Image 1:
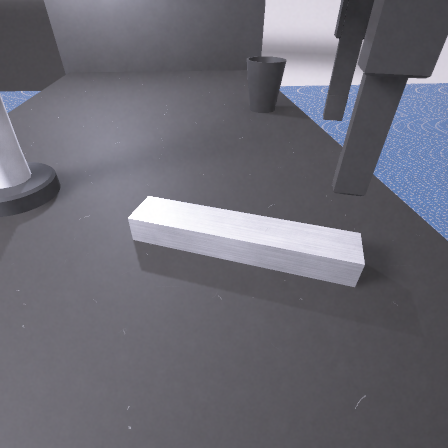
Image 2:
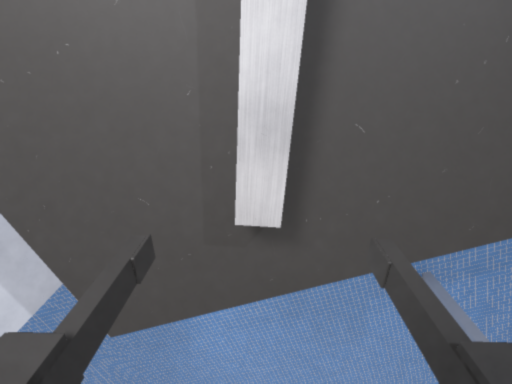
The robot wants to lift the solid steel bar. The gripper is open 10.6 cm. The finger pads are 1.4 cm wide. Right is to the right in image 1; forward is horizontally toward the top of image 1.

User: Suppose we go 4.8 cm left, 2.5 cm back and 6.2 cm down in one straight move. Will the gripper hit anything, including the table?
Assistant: No
